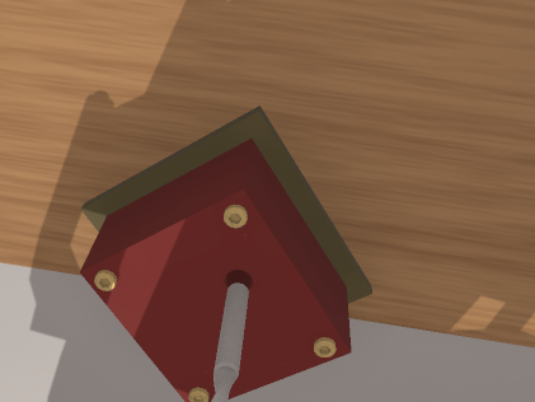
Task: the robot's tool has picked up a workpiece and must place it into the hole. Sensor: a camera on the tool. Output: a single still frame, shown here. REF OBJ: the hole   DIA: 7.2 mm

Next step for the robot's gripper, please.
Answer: It's lined up and straight, so guide it straight in.
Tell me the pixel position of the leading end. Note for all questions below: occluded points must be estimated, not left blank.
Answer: (238, 290)
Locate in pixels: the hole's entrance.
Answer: (238, 281)
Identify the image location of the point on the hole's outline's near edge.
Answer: (240, 271)
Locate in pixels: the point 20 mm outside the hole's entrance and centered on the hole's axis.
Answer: (231, 327)
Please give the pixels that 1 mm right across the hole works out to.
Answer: 3.7
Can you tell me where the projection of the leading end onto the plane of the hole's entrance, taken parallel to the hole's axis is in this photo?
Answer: (239, 282)
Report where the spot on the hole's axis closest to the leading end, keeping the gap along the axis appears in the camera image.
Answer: (237, 290)
